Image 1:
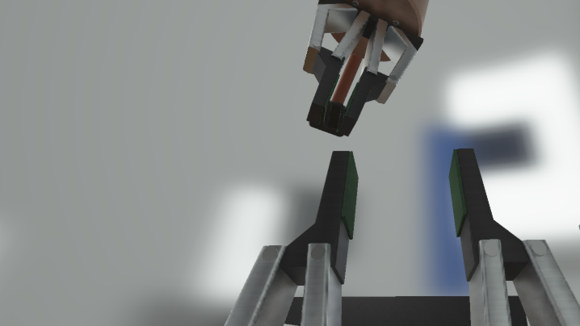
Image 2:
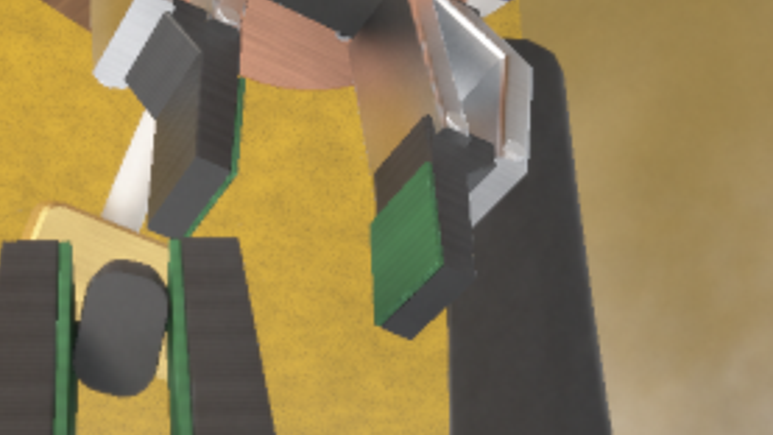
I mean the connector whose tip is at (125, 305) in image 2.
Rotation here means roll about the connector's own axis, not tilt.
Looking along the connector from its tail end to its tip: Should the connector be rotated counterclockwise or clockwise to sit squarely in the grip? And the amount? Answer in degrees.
Counterclockwise, 13°
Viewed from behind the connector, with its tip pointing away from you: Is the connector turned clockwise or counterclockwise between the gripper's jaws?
Clockwise
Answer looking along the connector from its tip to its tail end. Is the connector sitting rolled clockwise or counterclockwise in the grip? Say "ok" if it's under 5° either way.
Counterclockwise
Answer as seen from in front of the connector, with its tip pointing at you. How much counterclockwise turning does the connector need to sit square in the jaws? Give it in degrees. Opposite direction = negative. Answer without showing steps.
-13
